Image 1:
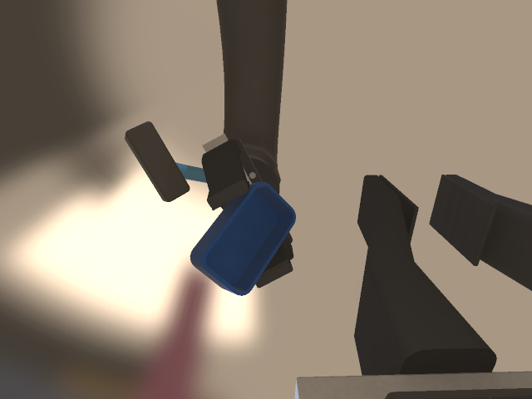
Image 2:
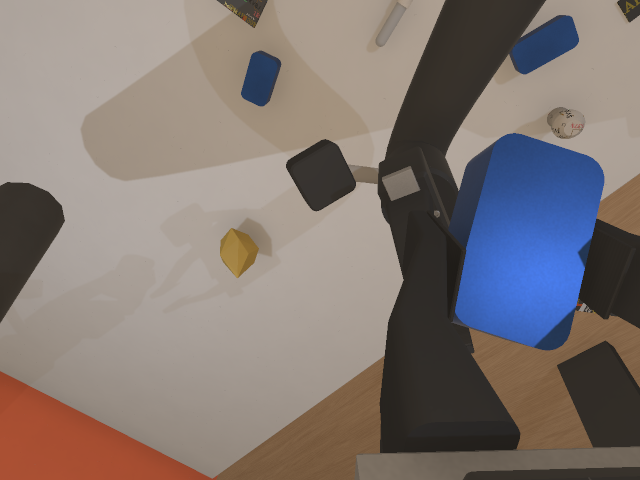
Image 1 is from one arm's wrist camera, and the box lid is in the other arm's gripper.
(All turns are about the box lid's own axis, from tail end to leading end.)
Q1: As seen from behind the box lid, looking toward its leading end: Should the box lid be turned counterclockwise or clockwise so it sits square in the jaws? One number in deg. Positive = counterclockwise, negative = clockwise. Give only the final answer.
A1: 18
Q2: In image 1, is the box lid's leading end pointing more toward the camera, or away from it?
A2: toward
